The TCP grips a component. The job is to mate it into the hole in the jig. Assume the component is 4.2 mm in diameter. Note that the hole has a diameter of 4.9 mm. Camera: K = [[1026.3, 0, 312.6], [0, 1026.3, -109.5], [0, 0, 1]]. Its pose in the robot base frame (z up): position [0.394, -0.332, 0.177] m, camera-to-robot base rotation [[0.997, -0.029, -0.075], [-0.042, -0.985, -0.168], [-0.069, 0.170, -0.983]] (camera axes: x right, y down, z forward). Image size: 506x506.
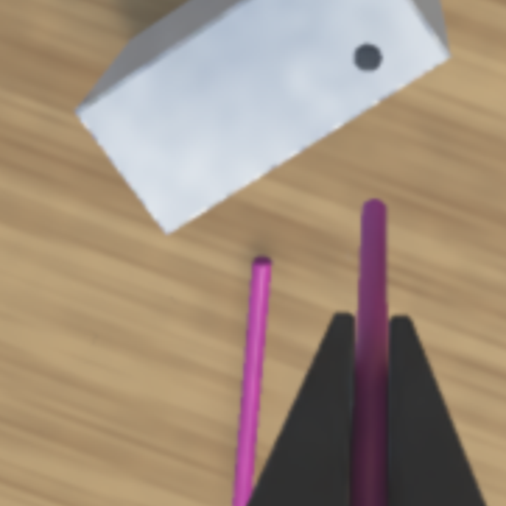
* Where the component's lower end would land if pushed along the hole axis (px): (375, 184)
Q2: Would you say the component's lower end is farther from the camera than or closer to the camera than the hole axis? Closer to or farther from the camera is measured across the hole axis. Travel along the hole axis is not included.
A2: Farther
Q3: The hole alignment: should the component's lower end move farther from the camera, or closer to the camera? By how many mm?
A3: Closer, 22 mm
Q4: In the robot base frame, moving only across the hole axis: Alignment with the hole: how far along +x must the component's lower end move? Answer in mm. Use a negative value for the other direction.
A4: -1
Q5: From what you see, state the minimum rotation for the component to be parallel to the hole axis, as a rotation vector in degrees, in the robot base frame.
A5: [-5, 0, 0]
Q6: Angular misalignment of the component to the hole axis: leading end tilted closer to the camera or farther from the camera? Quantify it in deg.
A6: Closer, 5.3°
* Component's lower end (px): (374, 208)
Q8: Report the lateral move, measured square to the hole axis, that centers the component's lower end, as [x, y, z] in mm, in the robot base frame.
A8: [-0.5, 22.3, 0.0]
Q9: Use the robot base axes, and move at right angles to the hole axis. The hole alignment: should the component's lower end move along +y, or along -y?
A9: +y
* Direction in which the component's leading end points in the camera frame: [0.07, -0.26, 0.96]
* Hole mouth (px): (367, 57)
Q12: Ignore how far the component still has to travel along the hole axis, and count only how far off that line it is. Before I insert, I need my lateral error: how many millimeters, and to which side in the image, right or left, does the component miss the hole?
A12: 2 mm, right
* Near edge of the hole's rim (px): (368, 43)
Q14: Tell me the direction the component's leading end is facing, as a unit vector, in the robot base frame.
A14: [0.01, 0.09, -1.00]
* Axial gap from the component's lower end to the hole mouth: 9 mm
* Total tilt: 5.3°
